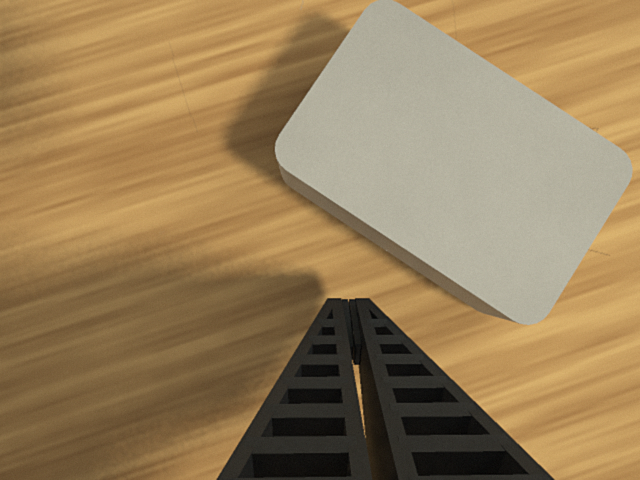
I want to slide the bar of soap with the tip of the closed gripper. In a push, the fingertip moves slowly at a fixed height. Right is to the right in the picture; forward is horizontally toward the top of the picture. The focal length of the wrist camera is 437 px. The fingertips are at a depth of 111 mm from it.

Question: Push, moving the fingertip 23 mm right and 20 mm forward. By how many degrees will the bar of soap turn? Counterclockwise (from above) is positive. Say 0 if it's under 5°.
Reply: 13

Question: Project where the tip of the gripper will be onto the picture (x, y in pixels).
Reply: (435, 228)

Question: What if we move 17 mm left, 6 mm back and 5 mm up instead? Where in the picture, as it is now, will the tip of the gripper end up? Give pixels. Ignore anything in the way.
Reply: (281, 336)

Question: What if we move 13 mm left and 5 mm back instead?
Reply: (297, 326)
